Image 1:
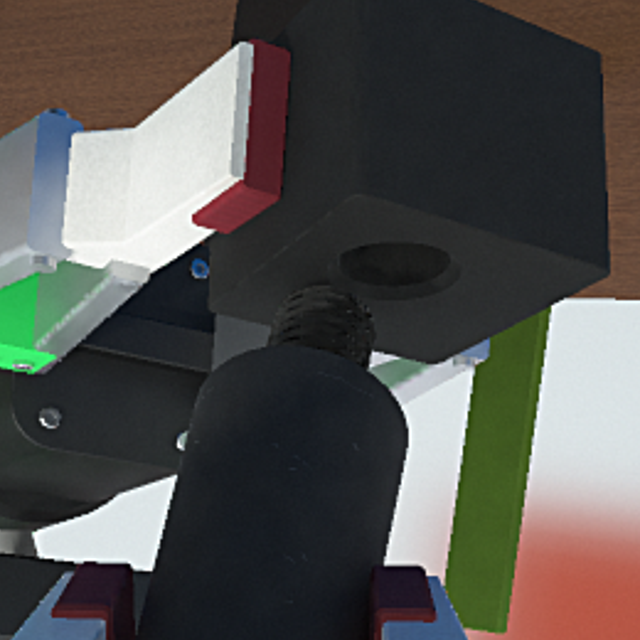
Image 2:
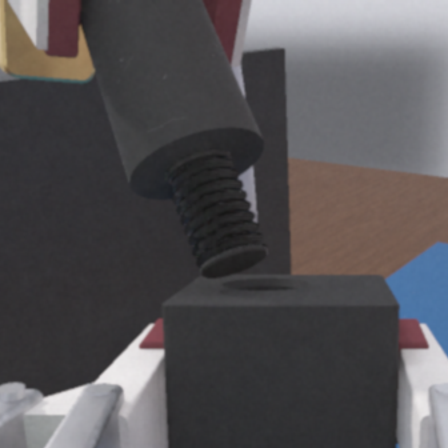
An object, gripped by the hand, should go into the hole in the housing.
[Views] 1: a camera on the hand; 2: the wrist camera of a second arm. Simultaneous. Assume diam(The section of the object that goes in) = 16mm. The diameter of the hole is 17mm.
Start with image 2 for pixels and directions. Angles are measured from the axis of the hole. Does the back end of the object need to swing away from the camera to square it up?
No
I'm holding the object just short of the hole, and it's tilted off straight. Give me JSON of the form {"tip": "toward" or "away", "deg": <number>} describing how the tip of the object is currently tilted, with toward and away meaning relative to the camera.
{"tip": "toward", "deg": 23}
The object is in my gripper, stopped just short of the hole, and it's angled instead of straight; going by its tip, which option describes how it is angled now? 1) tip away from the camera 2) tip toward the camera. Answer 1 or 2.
2
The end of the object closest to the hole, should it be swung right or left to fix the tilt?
It should be swung left.
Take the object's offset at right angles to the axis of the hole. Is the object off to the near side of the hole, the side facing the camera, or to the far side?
near
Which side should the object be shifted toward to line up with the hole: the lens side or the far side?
the far side
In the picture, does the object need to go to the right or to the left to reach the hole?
It needs to go to the right.
